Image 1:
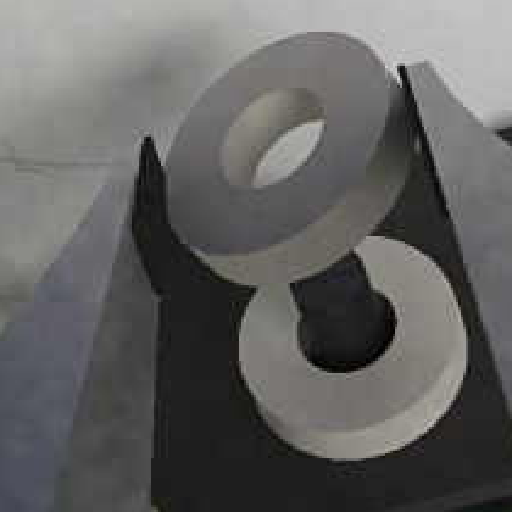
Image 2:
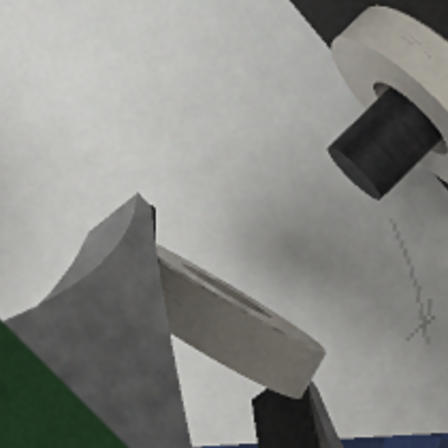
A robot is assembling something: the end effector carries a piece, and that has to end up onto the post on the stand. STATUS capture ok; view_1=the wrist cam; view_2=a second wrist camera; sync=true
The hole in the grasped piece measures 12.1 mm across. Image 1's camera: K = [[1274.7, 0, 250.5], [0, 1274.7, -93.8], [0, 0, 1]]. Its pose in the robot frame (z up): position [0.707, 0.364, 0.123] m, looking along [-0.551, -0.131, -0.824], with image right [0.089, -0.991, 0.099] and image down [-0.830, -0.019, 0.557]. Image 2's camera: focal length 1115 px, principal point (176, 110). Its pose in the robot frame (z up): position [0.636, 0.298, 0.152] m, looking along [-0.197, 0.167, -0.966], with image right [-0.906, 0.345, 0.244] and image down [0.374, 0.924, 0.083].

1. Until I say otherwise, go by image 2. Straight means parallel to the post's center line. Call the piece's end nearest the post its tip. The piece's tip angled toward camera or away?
toward

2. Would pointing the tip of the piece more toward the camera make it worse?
Yes

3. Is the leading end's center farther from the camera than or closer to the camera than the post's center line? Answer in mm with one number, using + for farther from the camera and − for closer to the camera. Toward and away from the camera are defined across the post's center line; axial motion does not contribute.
-3.9

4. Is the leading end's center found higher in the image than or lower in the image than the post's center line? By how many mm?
Higher, 0.7 mm

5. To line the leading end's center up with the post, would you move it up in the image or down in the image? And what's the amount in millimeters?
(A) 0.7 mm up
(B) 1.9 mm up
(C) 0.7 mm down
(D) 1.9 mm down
C

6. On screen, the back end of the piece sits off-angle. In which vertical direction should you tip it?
Up

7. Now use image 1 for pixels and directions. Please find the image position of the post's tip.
(326, 276)

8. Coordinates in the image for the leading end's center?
(302, 170)

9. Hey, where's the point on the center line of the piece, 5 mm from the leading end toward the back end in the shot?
(276, 142)

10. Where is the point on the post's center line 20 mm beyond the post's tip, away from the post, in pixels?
(281, 158)

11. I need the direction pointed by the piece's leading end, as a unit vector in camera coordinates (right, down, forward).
[0.54, 0.67, 0.51]

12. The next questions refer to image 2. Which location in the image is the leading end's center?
(226, 290)

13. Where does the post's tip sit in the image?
(353, 173)

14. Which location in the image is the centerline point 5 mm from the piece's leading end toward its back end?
(204, 327)

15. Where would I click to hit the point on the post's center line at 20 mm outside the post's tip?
(235, 289)

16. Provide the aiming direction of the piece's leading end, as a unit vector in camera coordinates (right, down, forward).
[0.50, -0.86, 0.05]

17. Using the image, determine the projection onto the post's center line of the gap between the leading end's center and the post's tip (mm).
21.0 mm

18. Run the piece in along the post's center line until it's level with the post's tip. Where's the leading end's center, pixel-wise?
(354, 164)

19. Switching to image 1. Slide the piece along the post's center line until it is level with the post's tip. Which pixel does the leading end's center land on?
(349, 295)

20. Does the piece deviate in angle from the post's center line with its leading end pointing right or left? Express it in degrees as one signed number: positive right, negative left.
17
